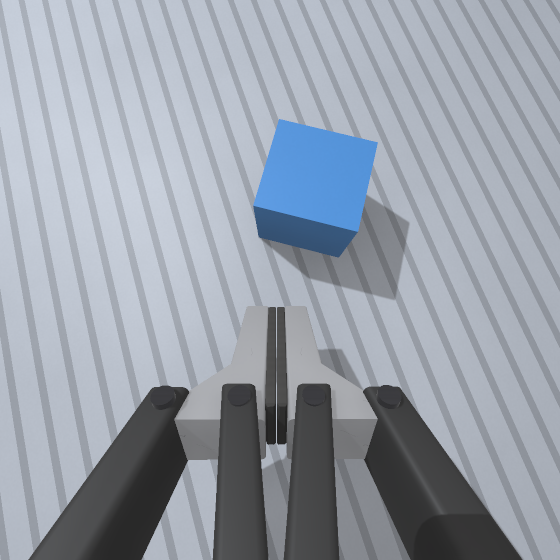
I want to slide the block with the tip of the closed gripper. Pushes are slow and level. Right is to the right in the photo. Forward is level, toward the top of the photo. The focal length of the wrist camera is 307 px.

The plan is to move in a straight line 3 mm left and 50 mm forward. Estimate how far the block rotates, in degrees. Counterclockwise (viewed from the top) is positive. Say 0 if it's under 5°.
-39
